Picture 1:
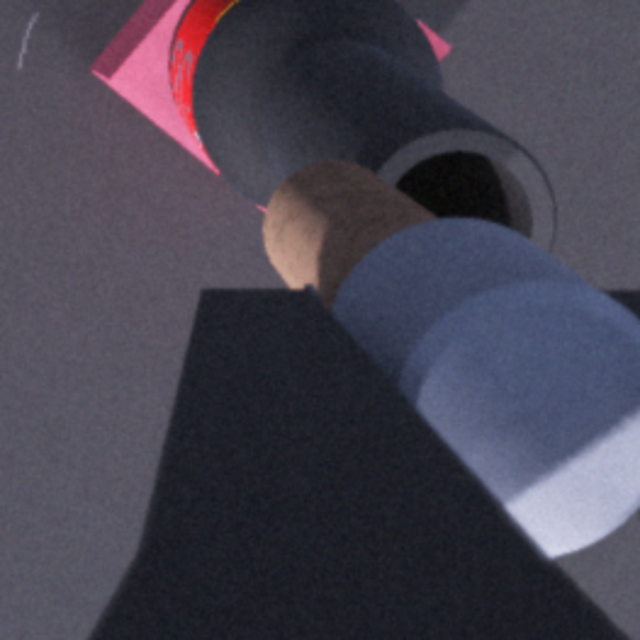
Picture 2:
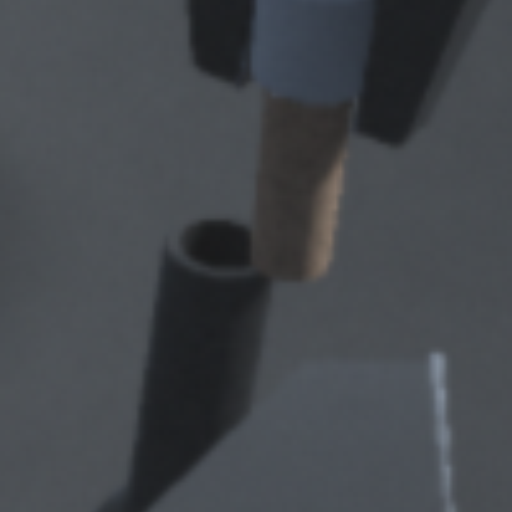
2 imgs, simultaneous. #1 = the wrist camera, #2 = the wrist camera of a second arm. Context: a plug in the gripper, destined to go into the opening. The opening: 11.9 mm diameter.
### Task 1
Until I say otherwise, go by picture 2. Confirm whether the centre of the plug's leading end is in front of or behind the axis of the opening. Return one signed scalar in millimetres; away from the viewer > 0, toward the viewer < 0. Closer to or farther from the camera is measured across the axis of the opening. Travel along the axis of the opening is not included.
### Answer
-4.1
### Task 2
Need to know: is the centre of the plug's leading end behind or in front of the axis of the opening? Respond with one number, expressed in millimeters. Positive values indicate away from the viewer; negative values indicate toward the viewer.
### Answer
-4.1
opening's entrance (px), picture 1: (457, 224)
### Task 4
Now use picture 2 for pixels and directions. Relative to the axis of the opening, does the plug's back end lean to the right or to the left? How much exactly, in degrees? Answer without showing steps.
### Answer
left, 3 degrees
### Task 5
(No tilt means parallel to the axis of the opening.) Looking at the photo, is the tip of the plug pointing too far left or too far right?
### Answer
It's pointing too far right.
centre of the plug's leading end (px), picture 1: (331, 227)
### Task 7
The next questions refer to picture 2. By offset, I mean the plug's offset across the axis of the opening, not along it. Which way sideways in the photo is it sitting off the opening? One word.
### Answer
right
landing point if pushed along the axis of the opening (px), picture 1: (326, 220)
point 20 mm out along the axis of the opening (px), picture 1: (533, 292)
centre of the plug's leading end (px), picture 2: (289, 259)
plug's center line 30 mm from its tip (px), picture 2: (311, 69)
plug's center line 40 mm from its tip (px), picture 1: (507, 395)
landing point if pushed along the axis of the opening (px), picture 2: (286, 272)
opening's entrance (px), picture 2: (221, 244)
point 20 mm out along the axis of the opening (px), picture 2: (241, 124)
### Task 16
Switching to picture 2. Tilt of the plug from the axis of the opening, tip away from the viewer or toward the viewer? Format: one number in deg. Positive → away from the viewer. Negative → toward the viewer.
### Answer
-1
